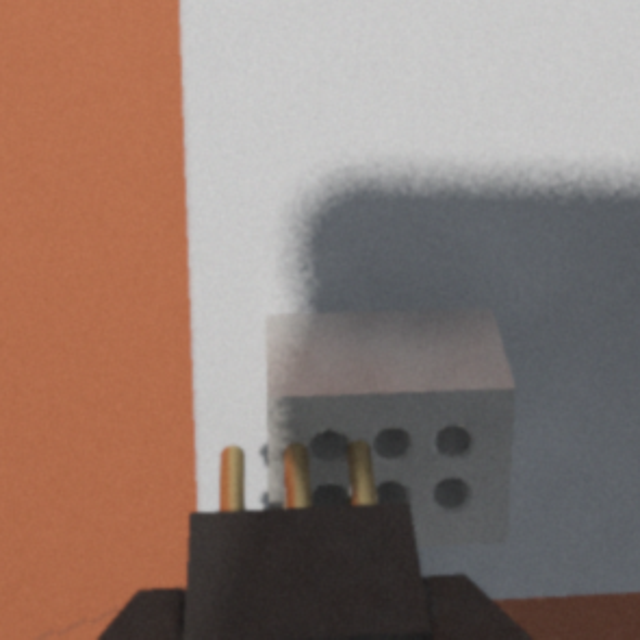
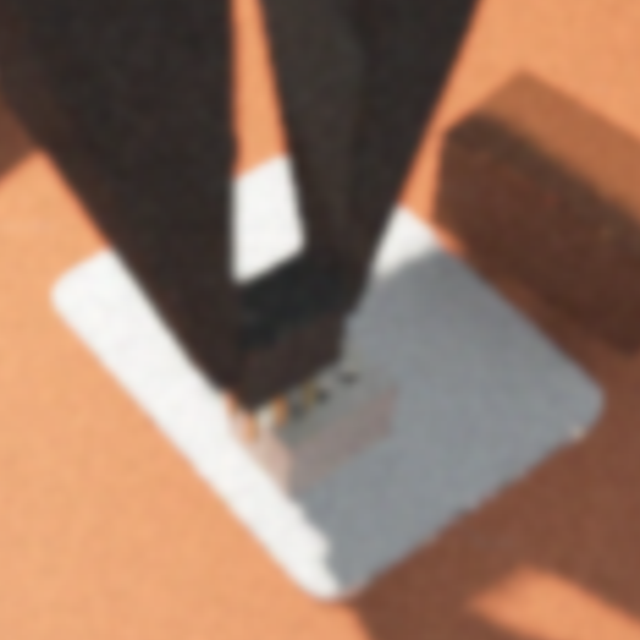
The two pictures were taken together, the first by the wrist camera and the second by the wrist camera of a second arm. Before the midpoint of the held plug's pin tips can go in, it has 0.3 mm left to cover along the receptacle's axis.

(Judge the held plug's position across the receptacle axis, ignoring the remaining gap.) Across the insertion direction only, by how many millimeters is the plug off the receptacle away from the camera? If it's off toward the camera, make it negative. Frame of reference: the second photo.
-4.9 mm

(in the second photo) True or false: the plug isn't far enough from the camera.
True

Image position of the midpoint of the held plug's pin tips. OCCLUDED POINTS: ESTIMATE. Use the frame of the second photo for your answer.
(269, 408)

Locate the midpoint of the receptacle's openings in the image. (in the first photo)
(390, 472)

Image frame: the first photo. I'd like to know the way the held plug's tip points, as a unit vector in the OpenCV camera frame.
[-0.13, -0.39, 0.91]

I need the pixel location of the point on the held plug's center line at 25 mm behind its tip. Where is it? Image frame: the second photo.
(274, 302)

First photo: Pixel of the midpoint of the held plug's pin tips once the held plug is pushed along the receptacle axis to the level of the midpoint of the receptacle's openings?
(295, 476)

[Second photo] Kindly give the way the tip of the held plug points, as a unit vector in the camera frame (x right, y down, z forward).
[0.00, 0.51, 0.86]

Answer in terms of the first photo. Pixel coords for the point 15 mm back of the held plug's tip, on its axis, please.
(302, 601)

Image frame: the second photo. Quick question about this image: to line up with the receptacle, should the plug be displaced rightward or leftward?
It should be displaced rightward.

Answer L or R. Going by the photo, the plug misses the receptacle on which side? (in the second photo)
L

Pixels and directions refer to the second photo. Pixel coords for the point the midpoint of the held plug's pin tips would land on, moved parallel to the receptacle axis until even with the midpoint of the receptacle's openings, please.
(269, 409)

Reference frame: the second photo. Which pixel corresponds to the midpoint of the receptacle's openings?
(311, 383)

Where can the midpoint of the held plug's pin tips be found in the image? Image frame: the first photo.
(295, 479)

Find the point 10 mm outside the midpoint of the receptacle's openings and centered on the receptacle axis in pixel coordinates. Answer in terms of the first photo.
(401, 546)

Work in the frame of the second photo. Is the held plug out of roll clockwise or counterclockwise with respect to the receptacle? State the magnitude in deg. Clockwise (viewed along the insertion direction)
0°

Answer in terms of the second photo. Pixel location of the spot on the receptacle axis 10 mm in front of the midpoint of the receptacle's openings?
(313, 341)
